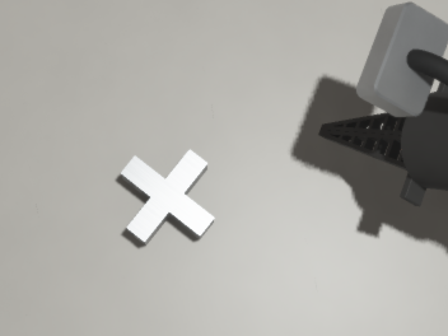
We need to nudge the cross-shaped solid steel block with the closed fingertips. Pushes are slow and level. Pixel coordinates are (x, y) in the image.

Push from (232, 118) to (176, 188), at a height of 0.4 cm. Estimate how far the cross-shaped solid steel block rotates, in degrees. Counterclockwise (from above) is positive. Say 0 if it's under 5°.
0

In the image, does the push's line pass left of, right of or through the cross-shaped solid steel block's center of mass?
Through it

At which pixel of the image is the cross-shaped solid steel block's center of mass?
(167, 198)

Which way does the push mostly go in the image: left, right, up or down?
down
